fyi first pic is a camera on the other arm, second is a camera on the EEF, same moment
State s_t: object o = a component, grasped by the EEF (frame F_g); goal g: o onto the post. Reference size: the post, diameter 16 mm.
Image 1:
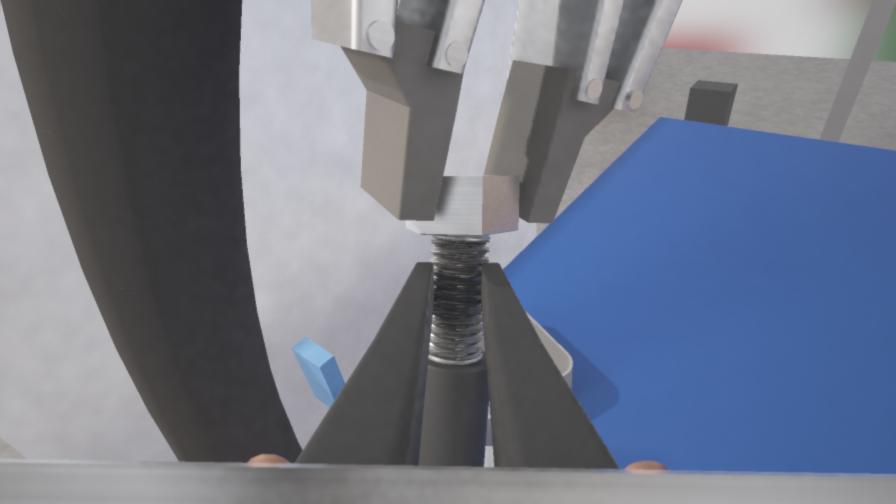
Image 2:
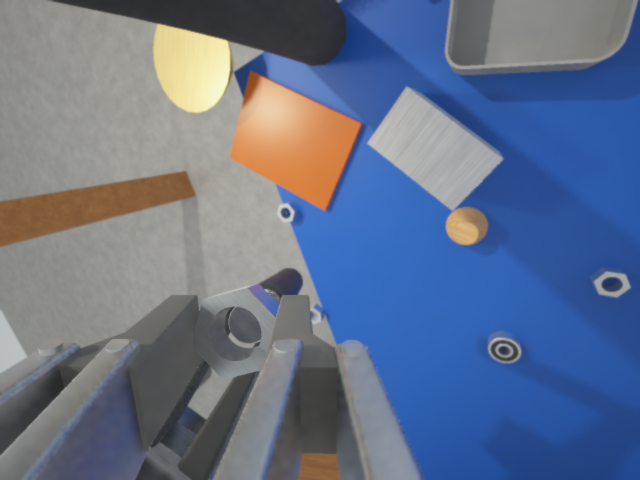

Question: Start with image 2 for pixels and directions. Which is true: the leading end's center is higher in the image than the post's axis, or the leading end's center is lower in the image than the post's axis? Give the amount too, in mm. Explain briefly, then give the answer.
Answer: Leading end at (248, 323), post at (249, 322)
Gap along the axis ≈ 1.1 mm
Pushed straight on, it lands at (248, 323)
Its miss has a component of 0.5 px down in the image
Scale that way ≈ 2.82 px/mm
Offset = 0.5 / 2.82 = 0.2 mm
Final answer: 0.2 mm lower
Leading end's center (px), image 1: (460, 229)
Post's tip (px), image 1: (460, 233)
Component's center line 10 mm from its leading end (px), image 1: (460, 190)
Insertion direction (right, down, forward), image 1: [-0.06, 0.99, 0.13]
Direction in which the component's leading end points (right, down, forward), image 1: [0.00, 0.99, 0.16]
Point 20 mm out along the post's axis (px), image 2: (234, 338)
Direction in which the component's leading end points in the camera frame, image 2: [0.08, 0.03, 1.00]
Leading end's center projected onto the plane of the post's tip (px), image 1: (460, 233)
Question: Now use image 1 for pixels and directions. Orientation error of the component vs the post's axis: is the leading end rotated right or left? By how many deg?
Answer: 4° right
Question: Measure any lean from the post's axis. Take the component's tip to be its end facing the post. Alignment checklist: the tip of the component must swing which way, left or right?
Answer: left
